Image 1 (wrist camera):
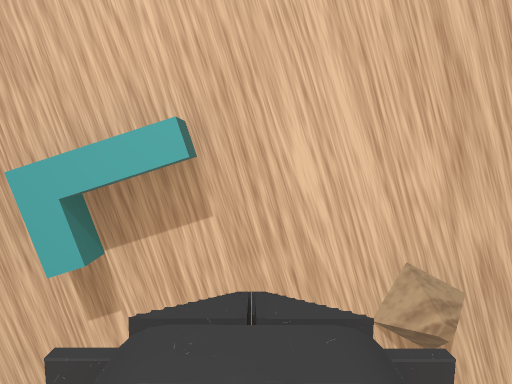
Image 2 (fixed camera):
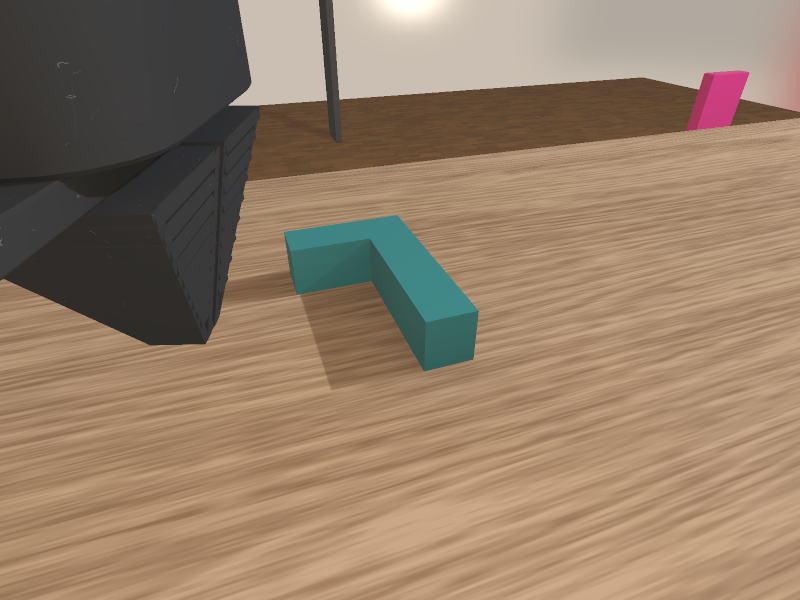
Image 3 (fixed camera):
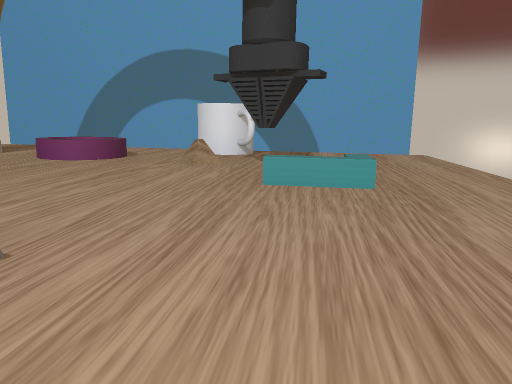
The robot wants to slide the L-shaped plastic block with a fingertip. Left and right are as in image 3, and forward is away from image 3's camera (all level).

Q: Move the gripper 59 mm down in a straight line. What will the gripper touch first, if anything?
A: The table
